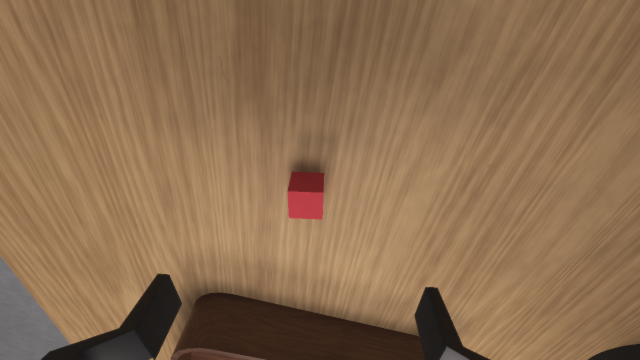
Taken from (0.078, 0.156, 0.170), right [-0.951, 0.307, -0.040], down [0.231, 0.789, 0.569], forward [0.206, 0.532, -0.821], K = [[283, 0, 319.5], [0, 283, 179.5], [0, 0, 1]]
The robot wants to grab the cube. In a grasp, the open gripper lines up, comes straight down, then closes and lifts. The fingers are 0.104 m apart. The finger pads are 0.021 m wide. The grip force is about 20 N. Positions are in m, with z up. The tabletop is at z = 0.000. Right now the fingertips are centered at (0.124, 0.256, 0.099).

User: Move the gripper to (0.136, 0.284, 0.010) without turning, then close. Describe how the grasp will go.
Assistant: It's held firmly, and lifts cleanly.
